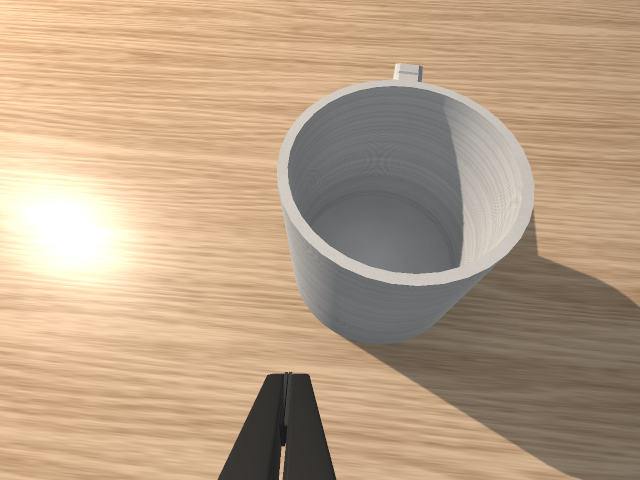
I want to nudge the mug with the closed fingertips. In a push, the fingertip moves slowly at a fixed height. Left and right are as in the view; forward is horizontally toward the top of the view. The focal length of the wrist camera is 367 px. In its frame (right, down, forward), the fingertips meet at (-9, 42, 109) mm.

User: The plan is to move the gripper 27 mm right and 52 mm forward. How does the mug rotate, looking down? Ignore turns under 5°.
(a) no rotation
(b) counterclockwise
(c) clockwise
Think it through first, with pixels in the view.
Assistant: The push goes from (289, 381) to (369, 229).
In the view, it goes mostly up.
The center of mass is at (384, 221). Projected to the push's height, it's at (393, 190).
The push's line passes through the center of mass.
Pushing up, through the center of mass, slides it with almost no turn.
Answer: a

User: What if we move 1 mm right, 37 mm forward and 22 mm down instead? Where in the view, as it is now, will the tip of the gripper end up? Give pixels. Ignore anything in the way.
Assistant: (300, 288)

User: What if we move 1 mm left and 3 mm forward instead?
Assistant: (287, 371)

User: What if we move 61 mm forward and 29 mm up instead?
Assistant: (289, 156)
